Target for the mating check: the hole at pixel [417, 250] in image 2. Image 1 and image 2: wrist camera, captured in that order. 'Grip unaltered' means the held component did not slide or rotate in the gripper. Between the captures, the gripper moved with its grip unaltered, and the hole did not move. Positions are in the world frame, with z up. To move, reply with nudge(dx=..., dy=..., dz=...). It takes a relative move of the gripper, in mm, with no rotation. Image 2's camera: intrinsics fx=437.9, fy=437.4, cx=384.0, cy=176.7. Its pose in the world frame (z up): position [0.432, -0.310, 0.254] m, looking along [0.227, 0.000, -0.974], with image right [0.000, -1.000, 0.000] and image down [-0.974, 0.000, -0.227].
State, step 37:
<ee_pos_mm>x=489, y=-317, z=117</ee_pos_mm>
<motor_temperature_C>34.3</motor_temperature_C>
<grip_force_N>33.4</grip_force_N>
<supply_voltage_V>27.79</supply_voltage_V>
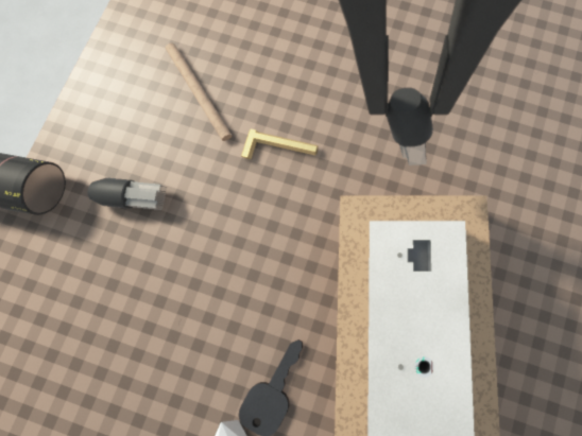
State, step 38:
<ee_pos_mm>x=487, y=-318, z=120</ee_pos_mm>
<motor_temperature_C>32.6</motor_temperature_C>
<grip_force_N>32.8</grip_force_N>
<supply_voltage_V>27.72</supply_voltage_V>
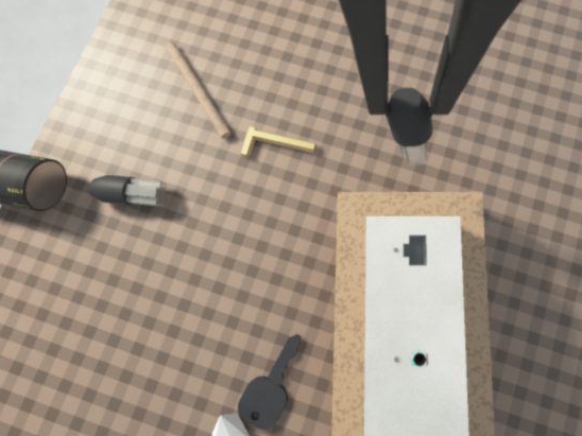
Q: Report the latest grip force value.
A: 32.8 N
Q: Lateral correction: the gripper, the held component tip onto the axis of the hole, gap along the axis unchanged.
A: nudge(dx=-37, dy=0, dz=0)
